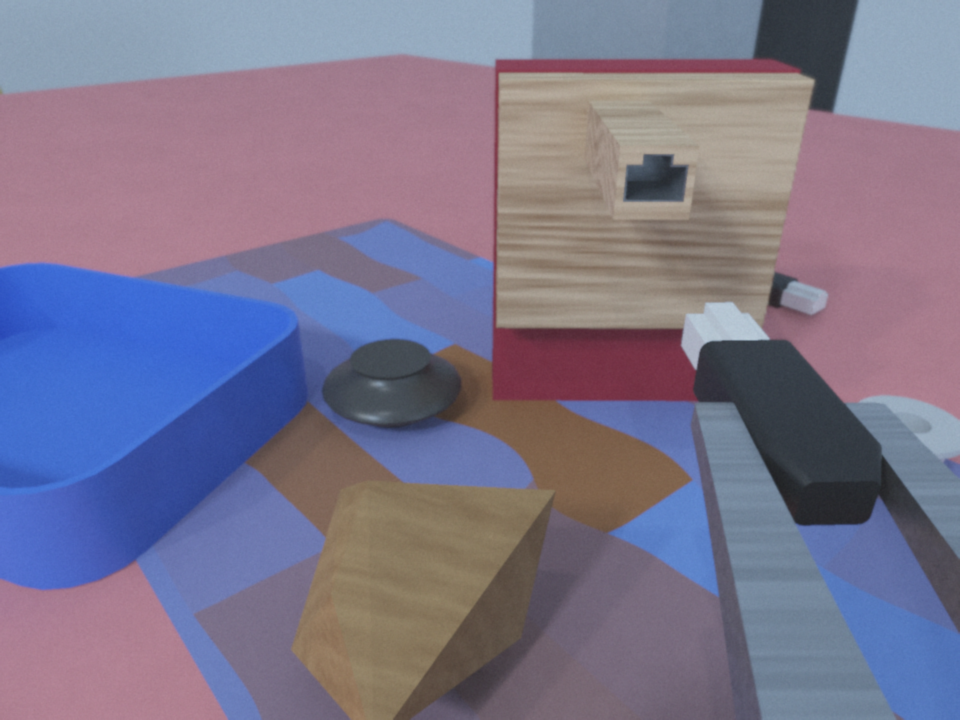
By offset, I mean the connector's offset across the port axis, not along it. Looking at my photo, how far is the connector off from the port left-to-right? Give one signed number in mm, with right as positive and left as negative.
+7 mm

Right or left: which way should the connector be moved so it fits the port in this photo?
left

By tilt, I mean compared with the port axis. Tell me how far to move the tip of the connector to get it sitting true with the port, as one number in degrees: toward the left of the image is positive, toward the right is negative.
-2°

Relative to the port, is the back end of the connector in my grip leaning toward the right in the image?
Yes

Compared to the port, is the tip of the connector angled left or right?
Left.

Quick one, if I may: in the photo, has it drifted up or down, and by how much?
Down, 19 mm
